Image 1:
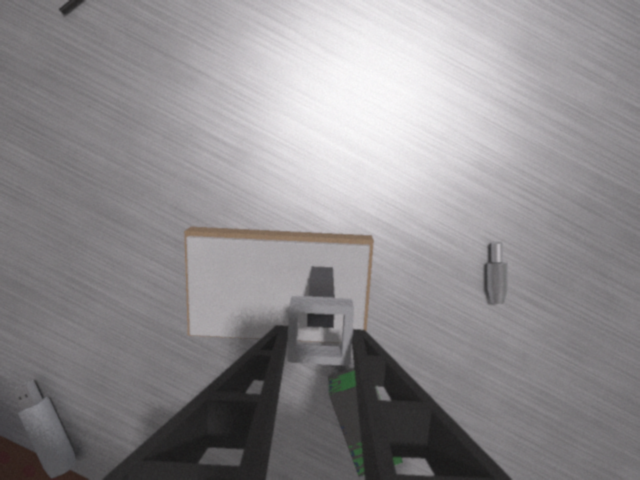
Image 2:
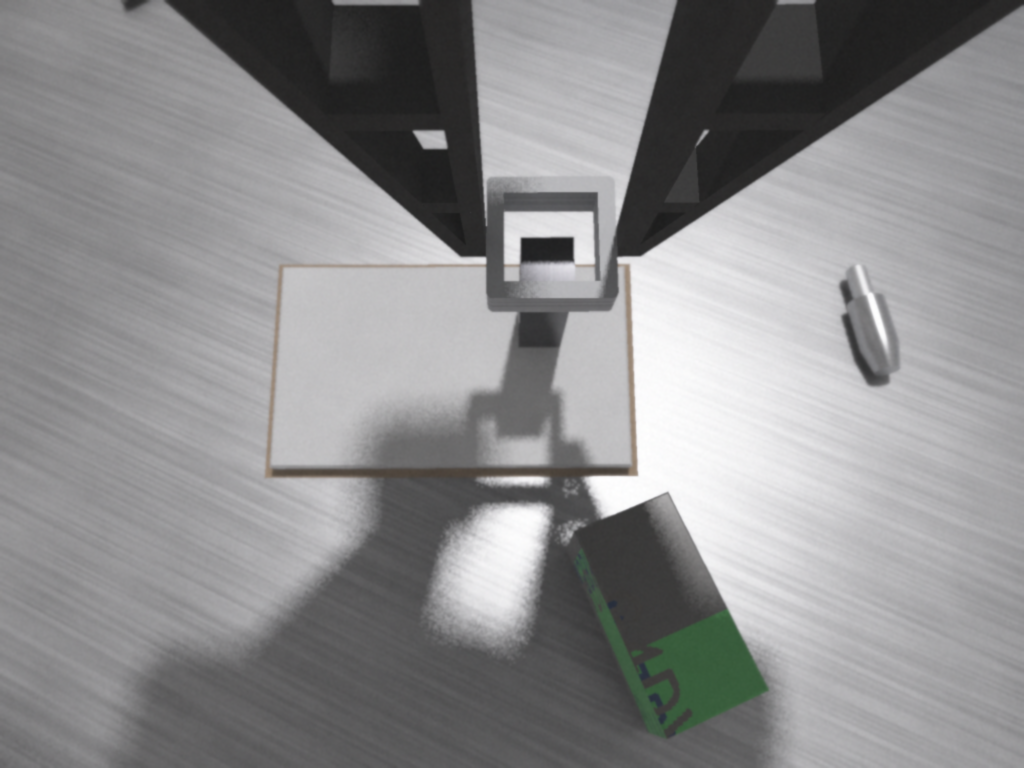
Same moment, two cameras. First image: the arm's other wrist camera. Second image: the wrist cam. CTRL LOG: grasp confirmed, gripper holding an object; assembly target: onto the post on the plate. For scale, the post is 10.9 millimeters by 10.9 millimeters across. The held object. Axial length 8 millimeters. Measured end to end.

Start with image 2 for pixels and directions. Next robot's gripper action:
It's lined up and straight, so slide it straight on.

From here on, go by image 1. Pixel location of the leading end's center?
(320, 325)

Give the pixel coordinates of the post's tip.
(320, 315)

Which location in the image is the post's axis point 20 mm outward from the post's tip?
(320, 339)

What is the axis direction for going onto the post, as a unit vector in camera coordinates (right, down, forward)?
[0.02, -0.25, 0.97]

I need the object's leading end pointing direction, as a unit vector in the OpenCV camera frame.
[0.02, -0.24, 0.97]

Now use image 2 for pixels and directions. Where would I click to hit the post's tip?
(547, 262)

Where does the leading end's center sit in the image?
(549, 253)

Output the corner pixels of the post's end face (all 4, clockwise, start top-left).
(520, 236), (574, 236), (575, 287), (520, 288)

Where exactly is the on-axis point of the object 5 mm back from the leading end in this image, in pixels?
(550, 242)

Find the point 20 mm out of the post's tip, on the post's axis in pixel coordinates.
(553, 218)

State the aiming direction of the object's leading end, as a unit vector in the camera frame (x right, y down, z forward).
[0.00, 0.22, 0.98]

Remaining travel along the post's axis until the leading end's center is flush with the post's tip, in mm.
7.1 mm

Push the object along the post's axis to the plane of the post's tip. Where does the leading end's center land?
(547, 267)

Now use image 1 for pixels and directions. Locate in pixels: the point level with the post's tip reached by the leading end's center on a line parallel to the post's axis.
(320, 317)
